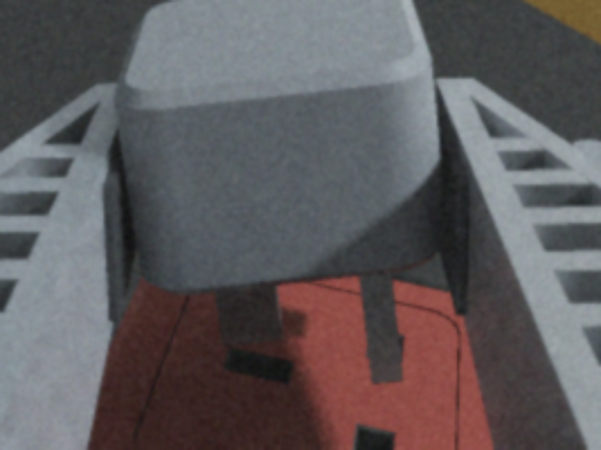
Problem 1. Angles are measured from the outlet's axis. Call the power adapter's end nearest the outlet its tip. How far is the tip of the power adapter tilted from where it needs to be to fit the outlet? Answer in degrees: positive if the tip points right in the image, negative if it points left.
+16°
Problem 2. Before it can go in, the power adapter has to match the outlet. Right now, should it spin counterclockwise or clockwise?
clockwise
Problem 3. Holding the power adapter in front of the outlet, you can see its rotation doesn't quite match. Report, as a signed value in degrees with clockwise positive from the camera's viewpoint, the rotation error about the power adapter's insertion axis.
-8 degrees
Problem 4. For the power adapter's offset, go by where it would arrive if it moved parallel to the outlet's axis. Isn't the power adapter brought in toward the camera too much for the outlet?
Yes
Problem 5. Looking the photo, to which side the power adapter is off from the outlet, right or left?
Left
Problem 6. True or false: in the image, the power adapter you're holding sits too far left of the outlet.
True
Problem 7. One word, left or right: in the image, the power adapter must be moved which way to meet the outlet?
right
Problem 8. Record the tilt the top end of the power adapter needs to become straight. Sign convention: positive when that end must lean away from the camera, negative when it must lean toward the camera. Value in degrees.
-2°
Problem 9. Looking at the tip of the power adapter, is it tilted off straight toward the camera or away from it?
Toward
